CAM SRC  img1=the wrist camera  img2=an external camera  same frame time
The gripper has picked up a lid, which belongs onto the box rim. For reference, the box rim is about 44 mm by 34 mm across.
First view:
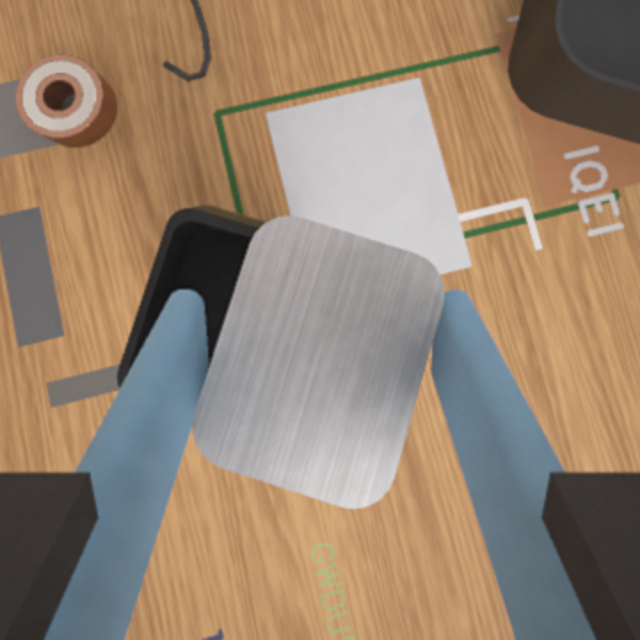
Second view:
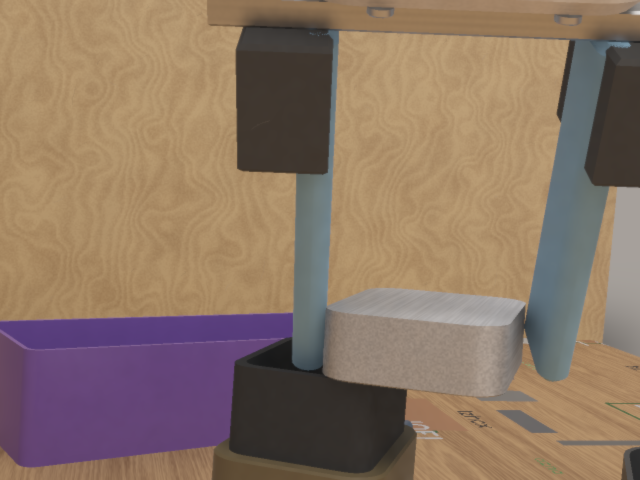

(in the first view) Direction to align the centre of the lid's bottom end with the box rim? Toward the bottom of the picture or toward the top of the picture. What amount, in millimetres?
6.7 mm up

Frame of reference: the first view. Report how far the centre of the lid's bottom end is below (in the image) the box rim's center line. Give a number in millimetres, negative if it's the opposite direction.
6.7

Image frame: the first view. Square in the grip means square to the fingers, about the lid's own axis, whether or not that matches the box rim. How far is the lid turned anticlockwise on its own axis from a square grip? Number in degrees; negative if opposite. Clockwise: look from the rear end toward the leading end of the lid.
-17
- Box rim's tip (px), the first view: (215, 316)
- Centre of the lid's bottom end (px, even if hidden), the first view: (319, 347)
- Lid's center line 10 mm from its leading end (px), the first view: (320, 354)
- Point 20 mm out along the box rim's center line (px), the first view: (197, 325)
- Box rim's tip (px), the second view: (327, 357)
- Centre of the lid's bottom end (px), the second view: (427, 367)
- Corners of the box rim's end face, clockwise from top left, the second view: (227, 364), (290, 335), (413, 351), (374, 384)
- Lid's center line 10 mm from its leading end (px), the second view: (430, 325)
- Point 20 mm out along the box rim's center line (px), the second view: (333, 275)
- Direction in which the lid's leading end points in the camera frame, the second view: [-0.05, 1.00, 0.07]
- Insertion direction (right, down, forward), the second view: [-0.07, 0.99, 0.07]
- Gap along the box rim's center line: 0.7 mm
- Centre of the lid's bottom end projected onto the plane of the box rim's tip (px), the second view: (427, 370)
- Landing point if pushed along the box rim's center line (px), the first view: (319, 346)

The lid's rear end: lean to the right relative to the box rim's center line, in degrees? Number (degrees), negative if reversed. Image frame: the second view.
-1

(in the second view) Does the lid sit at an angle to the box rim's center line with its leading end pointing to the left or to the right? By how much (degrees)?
1° right
